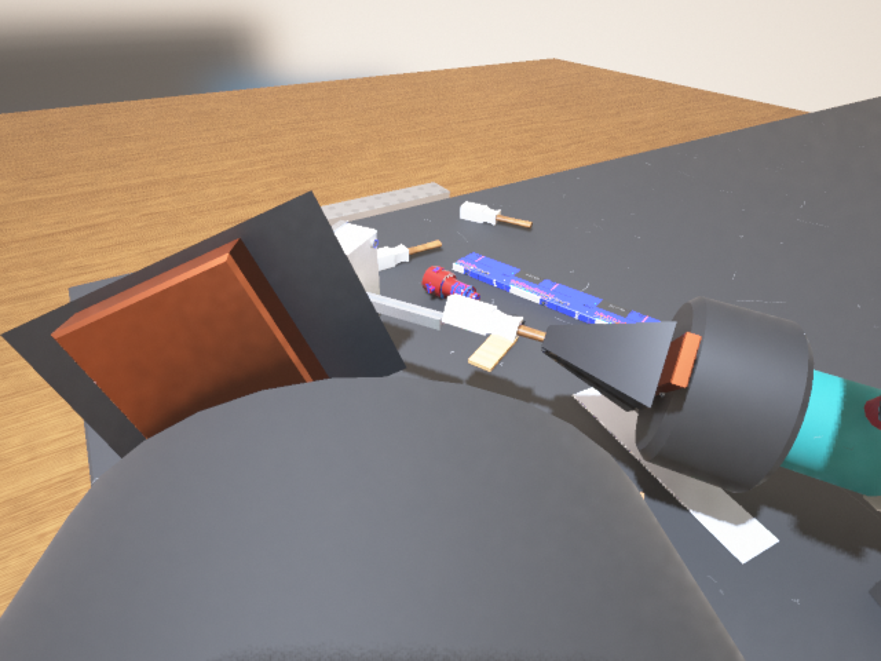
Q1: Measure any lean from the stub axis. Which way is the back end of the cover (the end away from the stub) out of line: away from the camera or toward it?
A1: Away from the camera

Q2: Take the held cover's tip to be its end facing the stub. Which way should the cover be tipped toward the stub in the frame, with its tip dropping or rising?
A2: dropping

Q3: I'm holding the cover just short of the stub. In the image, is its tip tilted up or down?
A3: Up

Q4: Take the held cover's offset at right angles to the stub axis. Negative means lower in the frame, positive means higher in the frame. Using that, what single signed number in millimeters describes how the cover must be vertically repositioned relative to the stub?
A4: -8.2 mm
